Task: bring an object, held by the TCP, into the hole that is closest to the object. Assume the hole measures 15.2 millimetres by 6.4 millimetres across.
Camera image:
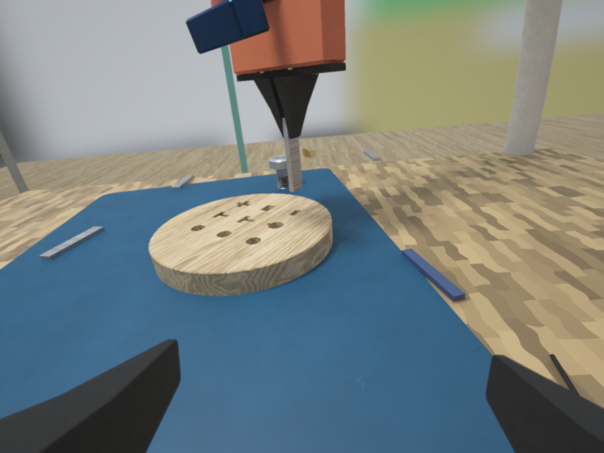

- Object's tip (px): (296, 189)
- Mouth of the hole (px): (295, 212)
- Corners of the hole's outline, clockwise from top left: (288, 214), (296, 209), (301, 210), (293, 215)
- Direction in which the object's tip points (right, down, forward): [0.09, 0.90, 0.42]
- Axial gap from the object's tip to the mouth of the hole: 25 mm
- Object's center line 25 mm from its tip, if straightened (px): (294, 166)
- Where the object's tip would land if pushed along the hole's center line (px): (298, 211)
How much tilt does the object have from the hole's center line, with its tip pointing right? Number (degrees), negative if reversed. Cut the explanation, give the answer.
0
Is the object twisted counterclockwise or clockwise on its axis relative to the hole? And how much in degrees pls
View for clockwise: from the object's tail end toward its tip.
Can't tell exactly from this view: probably between 32° clockwise and 2° counterclockwise. A closer look or another angle would help.
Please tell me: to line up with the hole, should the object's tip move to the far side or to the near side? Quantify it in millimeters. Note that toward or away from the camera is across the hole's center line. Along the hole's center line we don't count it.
Can't tell exactly from this view: probably between 3 mm to the near side and 9 mm to the far side. A closer look or another angle would help.
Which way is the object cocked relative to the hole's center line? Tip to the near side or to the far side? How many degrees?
0°
